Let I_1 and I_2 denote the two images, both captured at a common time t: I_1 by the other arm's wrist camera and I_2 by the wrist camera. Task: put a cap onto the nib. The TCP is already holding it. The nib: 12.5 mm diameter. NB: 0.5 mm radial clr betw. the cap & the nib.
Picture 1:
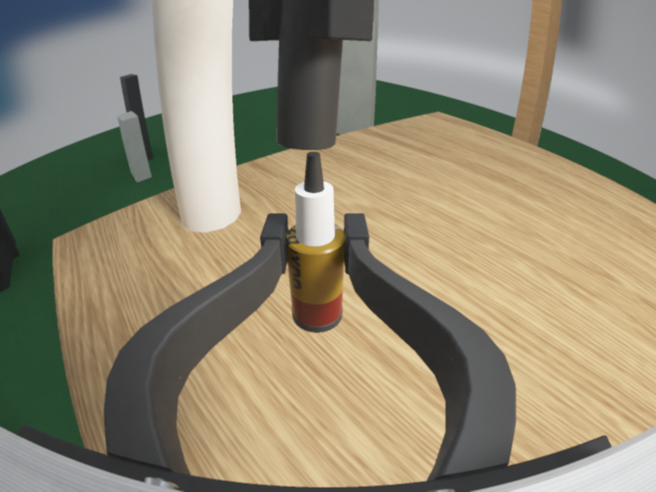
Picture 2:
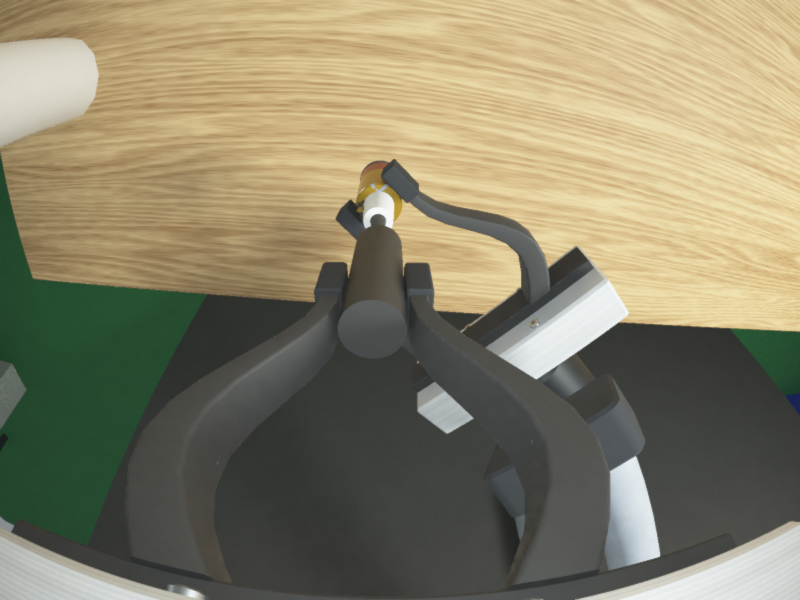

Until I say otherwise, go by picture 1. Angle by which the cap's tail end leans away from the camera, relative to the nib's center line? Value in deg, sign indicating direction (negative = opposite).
+4

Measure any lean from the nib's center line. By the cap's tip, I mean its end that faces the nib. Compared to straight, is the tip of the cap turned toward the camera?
Yes

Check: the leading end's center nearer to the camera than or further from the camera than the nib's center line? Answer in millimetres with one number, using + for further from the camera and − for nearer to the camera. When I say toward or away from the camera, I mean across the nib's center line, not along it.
-2.4

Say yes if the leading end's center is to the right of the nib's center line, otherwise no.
no

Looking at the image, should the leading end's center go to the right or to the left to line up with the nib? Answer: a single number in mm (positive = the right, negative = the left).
+1.9

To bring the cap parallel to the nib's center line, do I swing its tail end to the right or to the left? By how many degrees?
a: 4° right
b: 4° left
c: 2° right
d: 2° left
b

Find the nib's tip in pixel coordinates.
[313, 153]

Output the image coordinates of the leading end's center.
[306, 142]

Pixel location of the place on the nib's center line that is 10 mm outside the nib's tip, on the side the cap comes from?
[312, 119]

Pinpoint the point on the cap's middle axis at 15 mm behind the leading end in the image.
[308, 87]

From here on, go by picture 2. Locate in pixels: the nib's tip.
[377, 233]

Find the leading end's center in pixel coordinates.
[378, 246]

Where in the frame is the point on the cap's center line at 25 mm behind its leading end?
[376, 276]

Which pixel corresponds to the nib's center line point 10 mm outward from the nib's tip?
[377, 245]

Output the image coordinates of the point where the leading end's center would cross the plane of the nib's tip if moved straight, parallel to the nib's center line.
[379, 241]

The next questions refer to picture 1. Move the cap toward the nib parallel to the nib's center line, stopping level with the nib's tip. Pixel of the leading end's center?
[306, 157]

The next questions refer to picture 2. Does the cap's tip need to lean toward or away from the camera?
It needs to lean toward the camera.

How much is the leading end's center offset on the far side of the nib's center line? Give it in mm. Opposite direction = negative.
+3.0

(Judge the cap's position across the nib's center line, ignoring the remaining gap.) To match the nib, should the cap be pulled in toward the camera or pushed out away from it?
Pulled in
